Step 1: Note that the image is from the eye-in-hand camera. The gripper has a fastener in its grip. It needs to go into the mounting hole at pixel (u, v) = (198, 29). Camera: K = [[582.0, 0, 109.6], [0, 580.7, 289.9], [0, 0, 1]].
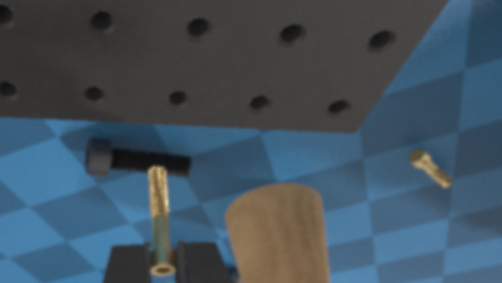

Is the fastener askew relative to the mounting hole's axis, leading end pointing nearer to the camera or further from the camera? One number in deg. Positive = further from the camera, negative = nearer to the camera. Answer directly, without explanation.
-3
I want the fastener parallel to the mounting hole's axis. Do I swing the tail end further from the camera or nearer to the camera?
Nearer
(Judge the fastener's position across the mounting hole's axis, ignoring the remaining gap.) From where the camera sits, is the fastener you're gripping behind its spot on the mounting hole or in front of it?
Behind
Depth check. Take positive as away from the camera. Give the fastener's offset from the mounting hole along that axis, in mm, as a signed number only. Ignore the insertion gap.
+27.4
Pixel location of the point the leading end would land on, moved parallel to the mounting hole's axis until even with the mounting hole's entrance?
[153, 131]
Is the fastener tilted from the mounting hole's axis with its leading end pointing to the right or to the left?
Right
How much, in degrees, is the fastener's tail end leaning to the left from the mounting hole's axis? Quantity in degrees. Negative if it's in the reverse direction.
2
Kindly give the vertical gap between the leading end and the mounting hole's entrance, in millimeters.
11.8 mm
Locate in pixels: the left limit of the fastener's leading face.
[148, 172]
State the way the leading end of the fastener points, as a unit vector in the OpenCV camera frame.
[-0.02, -0.92, 0.39]
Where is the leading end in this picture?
[157, 171]
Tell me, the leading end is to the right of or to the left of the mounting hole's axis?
Left
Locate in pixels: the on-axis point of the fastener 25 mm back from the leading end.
[162, 268]
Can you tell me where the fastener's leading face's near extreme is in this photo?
[156, 166]
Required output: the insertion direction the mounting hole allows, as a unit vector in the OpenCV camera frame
[-0.04, -0.90, 0.44]
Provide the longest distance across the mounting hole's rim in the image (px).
23 px
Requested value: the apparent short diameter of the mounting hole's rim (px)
18 px
